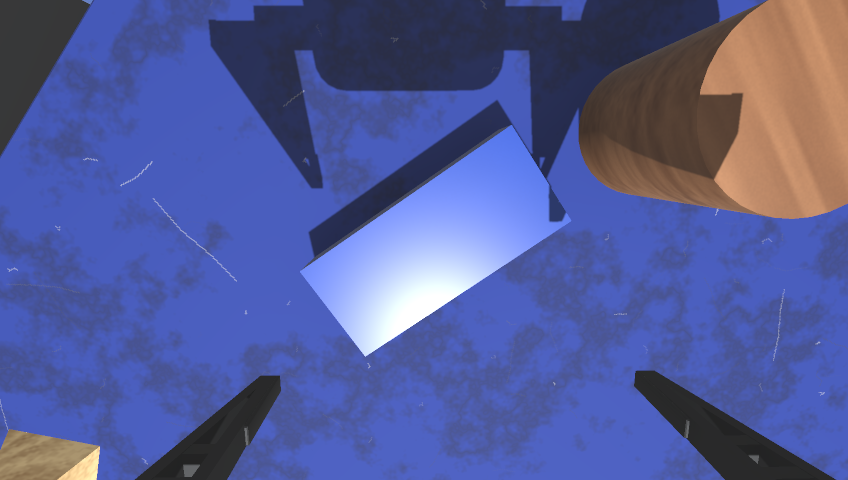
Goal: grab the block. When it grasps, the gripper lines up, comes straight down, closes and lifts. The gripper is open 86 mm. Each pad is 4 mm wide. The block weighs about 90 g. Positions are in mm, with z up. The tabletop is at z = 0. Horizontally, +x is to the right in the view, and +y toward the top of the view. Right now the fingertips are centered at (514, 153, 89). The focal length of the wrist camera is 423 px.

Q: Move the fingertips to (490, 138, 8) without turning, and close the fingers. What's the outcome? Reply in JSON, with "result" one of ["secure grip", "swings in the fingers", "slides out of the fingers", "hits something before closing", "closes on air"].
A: {"result": "slides out of the fingers"}
